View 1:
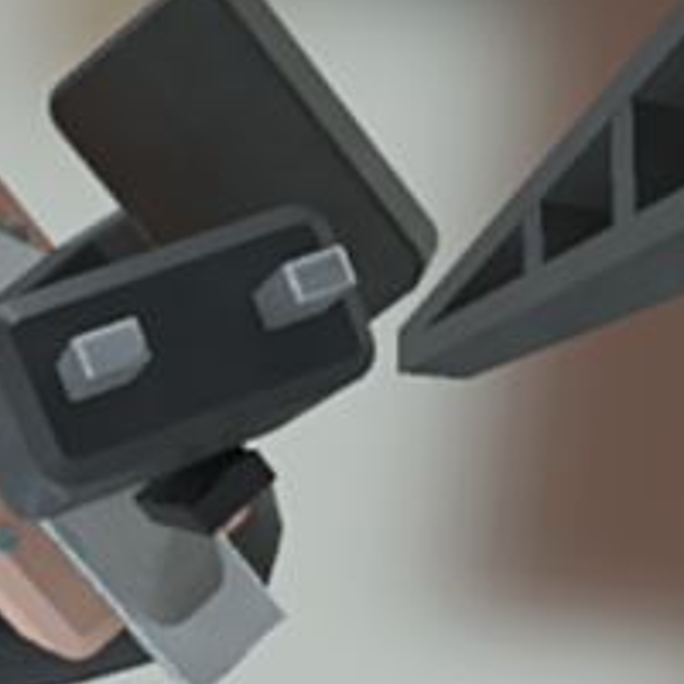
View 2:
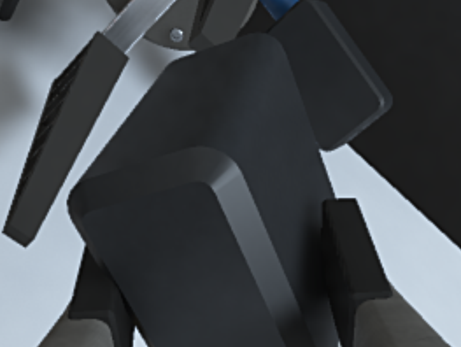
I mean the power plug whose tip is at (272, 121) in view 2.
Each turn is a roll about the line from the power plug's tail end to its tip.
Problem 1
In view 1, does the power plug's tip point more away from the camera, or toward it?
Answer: toward
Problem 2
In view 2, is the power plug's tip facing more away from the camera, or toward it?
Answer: away
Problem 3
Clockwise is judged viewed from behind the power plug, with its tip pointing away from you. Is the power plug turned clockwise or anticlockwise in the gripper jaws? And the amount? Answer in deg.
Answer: anticlockwise, 19°
